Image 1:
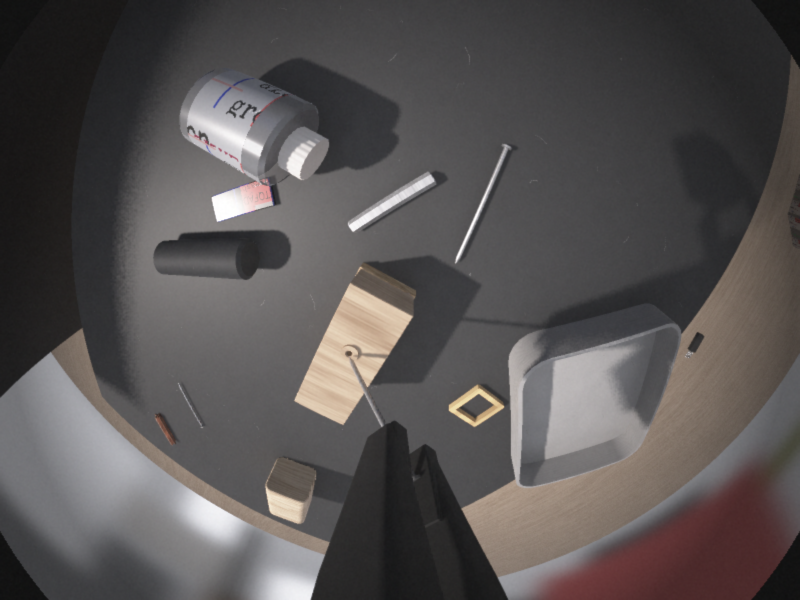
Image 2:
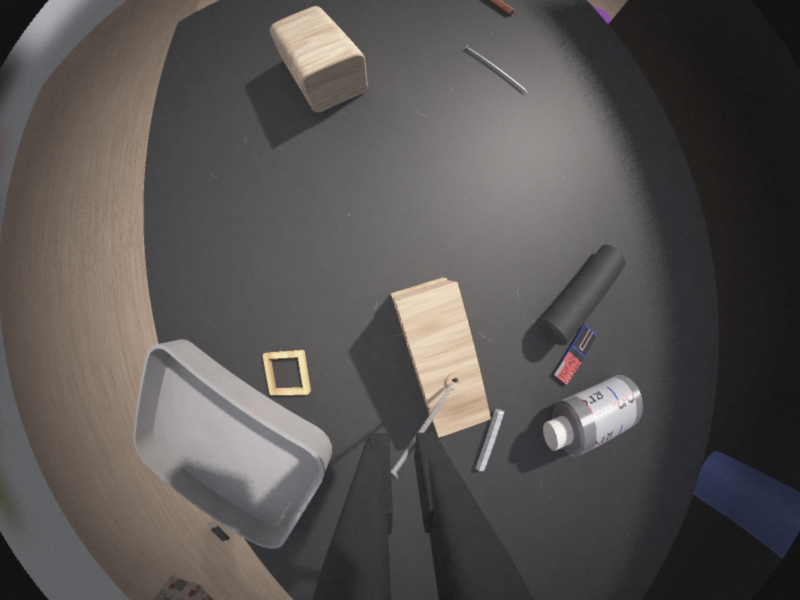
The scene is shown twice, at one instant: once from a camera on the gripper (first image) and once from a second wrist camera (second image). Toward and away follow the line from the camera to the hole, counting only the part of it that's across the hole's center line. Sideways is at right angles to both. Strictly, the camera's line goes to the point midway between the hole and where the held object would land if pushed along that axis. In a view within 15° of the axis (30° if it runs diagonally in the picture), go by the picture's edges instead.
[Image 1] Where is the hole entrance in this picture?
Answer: [349, 354]
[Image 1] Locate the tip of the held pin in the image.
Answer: [349, 357]
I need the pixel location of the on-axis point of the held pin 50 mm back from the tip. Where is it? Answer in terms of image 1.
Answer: [397, 450]
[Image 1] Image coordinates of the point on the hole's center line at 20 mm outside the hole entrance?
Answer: [339, 379]
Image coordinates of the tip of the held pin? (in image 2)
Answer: [453, 381]
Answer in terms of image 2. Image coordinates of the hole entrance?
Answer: [454, 381]
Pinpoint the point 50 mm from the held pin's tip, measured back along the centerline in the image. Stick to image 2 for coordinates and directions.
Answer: [407, 451]
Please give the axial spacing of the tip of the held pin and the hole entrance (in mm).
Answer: 1.2 mm
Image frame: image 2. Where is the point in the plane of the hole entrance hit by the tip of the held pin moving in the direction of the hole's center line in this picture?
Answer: [453, 380]
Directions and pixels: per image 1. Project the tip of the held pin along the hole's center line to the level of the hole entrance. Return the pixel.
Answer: [350, 355]
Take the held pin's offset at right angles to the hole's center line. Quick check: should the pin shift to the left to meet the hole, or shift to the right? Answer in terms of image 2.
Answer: It should shift to the right.
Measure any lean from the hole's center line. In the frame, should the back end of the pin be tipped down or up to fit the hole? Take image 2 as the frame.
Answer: up
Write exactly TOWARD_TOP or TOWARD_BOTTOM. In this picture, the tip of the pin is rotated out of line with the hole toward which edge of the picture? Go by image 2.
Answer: TOWARD_TOP
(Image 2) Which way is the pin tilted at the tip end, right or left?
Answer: Right
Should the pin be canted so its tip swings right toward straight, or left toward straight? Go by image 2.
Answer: Left
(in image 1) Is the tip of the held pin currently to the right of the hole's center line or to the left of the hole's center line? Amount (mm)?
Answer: Right, 0.6 mm
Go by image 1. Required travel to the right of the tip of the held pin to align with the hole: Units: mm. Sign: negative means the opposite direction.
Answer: -0.6
